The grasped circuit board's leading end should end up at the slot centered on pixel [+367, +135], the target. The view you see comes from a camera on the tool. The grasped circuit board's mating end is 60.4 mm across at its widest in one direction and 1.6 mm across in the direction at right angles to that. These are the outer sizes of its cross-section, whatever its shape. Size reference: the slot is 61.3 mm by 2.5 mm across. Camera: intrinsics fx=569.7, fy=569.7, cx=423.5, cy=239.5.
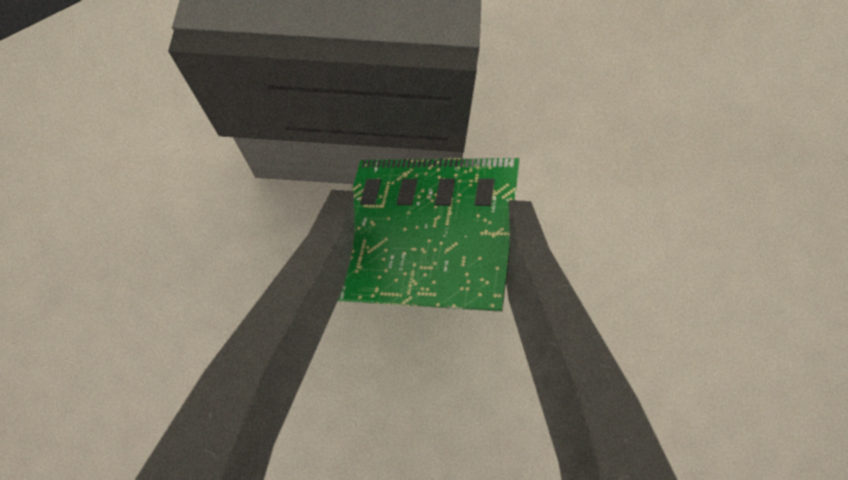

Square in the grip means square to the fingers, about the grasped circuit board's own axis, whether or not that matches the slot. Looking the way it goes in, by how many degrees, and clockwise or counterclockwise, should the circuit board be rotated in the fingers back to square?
It should be rotated 15° clockwise back to square.
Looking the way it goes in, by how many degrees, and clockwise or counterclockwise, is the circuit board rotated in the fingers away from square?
It's rotated 15° counterclockwise away from square.
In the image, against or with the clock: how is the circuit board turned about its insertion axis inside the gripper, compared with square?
against the clock
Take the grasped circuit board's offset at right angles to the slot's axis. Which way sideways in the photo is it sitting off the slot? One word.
right
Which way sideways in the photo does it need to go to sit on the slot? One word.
left
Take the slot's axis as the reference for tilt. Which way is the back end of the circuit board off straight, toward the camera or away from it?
Toward the camera, by 7°.
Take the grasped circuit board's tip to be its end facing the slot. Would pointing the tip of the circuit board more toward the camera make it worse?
No
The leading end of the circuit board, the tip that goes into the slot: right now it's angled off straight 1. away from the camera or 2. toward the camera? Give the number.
1
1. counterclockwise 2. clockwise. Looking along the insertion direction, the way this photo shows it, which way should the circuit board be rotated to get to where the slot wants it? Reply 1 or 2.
2
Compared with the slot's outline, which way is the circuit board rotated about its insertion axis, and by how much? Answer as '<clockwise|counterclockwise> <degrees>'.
counterclockwise 15
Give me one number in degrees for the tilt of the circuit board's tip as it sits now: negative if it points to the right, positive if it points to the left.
-7°
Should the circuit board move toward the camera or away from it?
away
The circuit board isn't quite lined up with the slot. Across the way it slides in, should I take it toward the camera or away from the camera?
away
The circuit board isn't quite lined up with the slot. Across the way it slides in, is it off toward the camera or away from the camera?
toward
